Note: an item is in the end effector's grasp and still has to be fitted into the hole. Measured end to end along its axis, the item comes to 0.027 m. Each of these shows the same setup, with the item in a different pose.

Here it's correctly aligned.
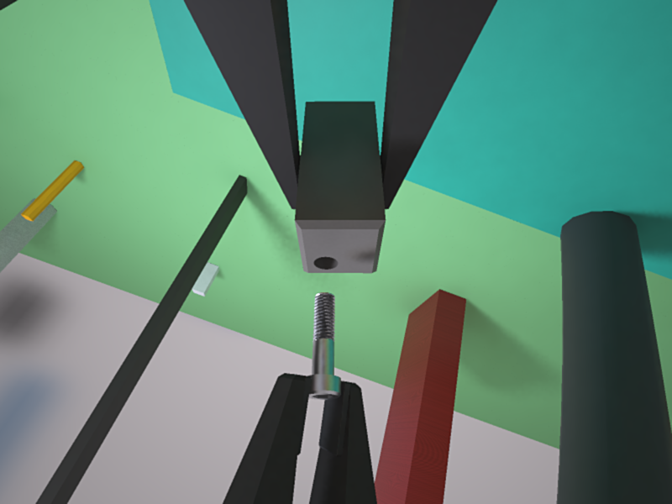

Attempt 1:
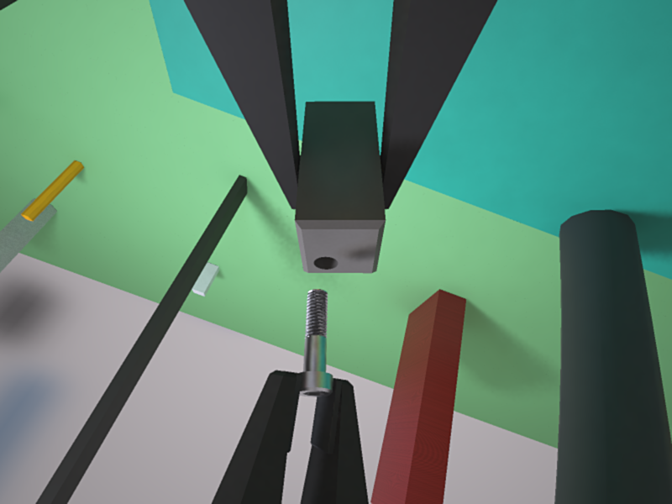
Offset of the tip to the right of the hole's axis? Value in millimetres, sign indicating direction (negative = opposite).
-2

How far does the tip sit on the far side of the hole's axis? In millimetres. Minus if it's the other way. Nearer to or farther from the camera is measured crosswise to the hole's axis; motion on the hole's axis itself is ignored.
-1

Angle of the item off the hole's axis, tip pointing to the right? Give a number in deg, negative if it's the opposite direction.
0

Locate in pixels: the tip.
[317, 293]

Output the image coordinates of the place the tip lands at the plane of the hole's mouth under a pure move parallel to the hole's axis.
[319, 261]

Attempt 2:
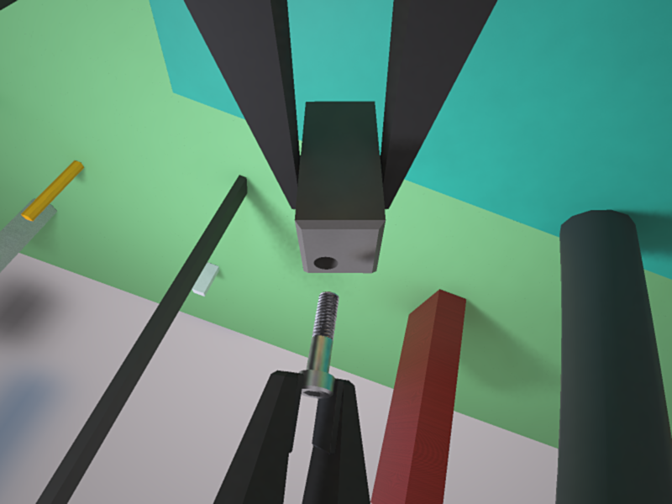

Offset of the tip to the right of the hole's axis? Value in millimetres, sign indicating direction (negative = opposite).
1

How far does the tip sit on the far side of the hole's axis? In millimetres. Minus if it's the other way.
0

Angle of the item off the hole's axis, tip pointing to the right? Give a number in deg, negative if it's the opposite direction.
7

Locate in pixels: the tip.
[329, 296]

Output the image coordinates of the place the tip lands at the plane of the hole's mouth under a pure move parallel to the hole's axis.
[329, 263]

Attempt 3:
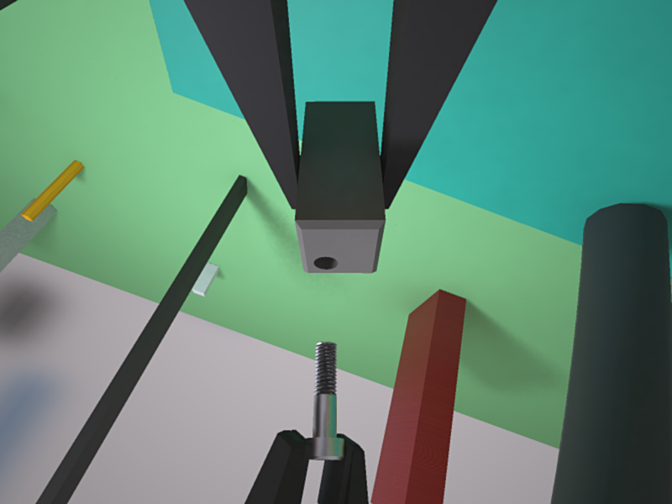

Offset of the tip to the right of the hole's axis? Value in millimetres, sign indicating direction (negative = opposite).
1

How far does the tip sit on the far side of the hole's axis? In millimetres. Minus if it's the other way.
3

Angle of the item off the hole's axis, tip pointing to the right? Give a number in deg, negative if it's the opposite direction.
0

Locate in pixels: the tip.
[326, 344]

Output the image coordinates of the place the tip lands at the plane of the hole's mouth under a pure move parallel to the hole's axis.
[328, 268]

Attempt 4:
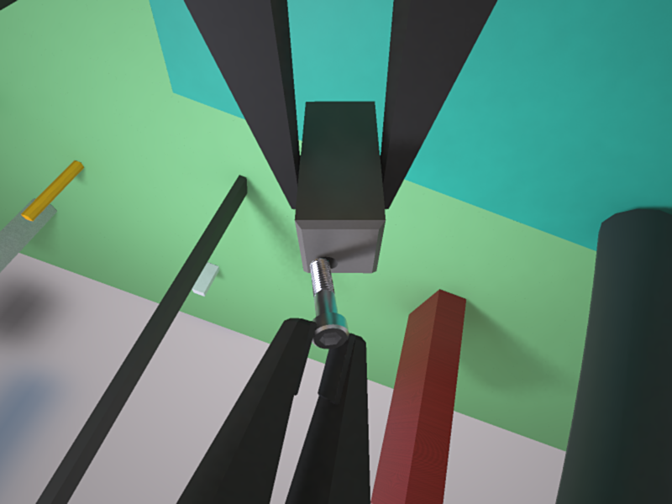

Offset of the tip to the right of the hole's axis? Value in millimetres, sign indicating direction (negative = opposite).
-2

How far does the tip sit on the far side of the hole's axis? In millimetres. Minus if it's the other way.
-1

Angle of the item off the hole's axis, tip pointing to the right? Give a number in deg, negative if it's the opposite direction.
-7

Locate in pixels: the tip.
[319, 265]

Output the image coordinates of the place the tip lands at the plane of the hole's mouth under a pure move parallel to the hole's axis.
[320, 260]

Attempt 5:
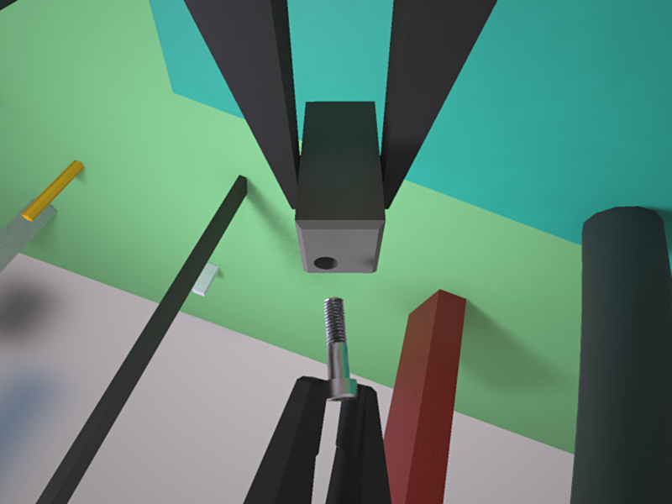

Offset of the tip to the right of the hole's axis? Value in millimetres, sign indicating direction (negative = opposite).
3

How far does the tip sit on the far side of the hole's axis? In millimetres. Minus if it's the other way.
3

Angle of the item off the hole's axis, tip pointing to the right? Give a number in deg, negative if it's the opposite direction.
-4

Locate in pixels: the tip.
[333, 300]

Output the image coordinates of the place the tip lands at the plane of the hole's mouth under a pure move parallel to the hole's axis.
[334, 268]

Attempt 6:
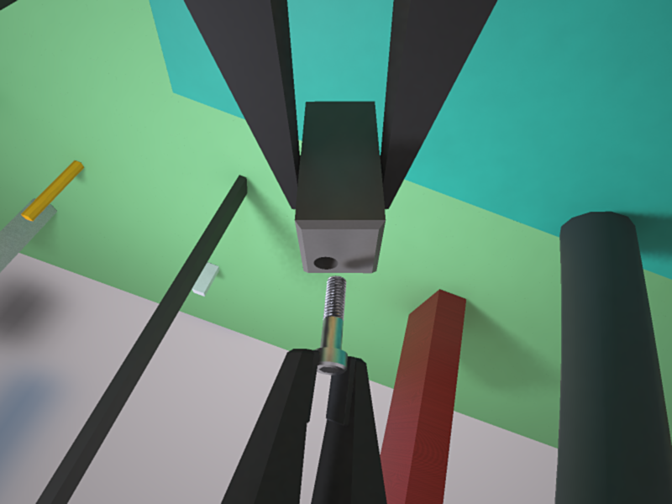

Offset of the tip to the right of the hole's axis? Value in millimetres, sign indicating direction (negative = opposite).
3

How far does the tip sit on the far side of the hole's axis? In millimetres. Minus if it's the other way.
2

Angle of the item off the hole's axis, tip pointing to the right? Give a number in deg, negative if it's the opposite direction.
4

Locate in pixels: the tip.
[336, 280]

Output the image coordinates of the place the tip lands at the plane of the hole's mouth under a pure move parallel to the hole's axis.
[337, 267]
